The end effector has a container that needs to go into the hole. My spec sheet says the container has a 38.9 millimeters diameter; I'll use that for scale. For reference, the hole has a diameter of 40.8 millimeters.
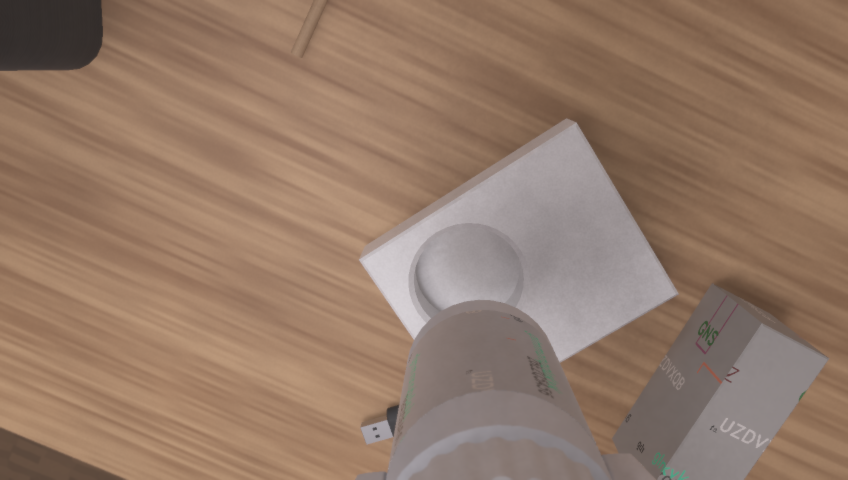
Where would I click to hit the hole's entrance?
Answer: (468, 282)
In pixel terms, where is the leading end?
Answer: (481, 370)
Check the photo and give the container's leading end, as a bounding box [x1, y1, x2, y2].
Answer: [414, 305, 547, 432]
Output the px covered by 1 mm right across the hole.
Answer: 2.7
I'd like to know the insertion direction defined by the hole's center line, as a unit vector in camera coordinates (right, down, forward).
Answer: [0.03, -0.23, 0.97]
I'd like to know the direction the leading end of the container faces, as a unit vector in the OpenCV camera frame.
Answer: [0.04, -0.16, 0.99]
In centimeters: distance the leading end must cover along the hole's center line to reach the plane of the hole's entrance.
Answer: 7.98 cm
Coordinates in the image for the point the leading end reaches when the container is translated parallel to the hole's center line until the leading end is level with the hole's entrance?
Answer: (470, 282)
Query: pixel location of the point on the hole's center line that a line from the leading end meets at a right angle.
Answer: (479, 370)
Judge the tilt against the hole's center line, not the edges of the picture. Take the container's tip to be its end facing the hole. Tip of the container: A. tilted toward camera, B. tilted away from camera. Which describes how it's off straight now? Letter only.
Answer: B
